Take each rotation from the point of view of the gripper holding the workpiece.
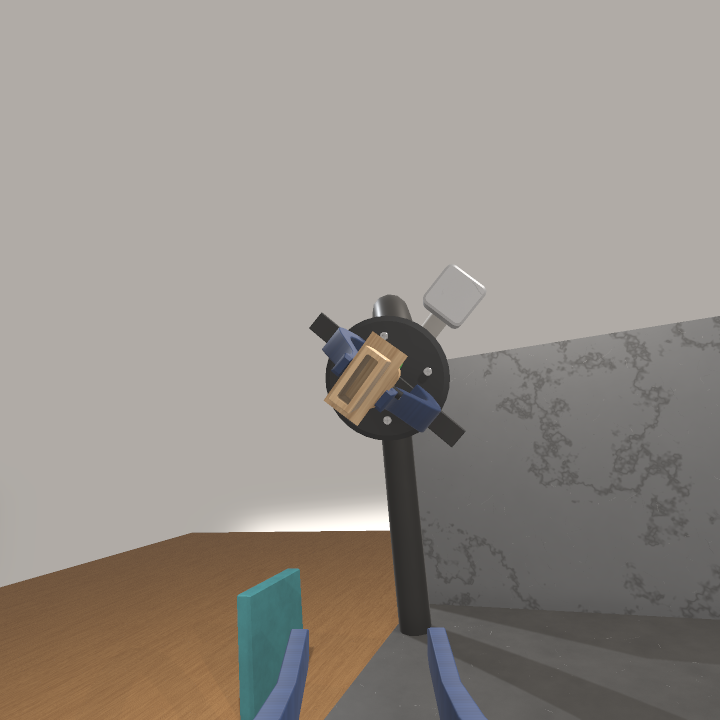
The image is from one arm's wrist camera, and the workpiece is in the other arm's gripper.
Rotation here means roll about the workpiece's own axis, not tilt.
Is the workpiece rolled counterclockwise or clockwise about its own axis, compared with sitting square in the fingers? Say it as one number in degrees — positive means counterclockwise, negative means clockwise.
-4
